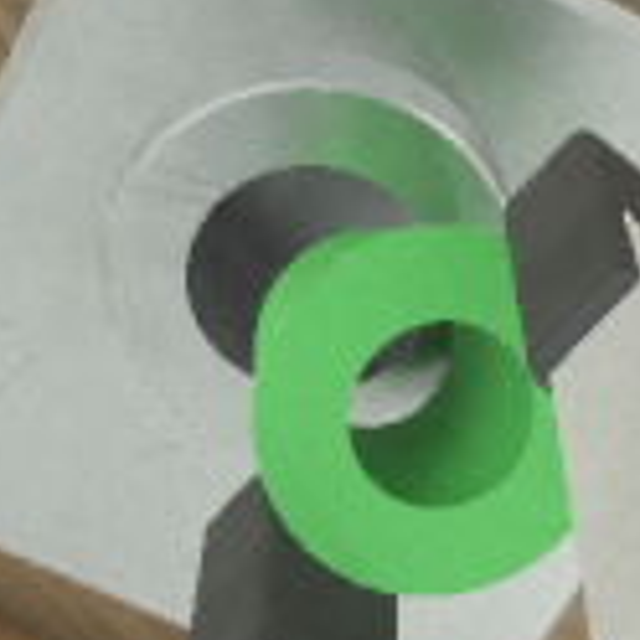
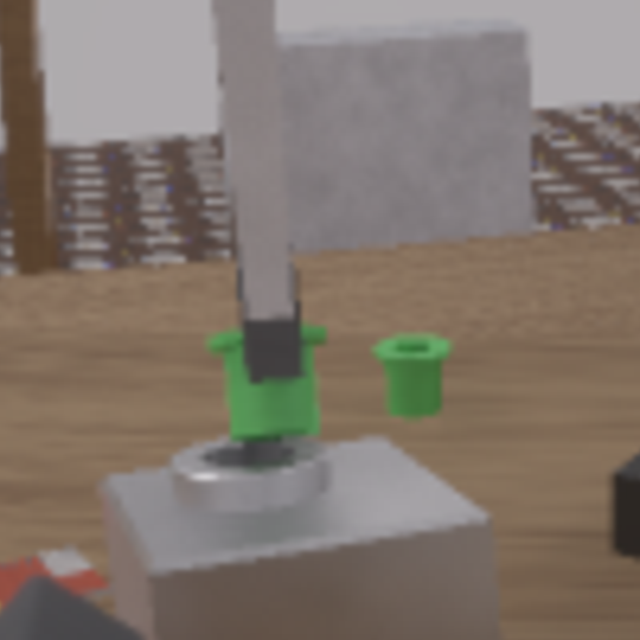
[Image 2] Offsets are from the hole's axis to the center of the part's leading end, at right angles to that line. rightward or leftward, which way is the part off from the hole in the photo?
rightward
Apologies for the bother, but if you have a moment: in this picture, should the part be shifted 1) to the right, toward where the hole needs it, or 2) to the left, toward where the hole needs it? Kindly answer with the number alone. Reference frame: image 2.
2
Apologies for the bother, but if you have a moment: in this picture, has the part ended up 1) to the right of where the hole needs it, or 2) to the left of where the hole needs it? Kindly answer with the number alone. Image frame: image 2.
1
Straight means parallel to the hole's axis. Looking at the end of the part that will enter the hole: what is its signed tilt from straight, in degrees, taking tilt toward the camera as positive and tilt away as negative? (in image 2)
19.3°
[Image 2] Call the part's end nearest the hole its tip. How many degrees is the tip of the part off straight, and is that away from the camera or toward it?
19.3°, toward the camera
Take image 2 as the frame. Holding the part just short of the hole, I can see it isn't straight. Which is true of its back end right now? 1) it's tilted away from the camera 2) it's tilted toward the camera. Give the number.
1
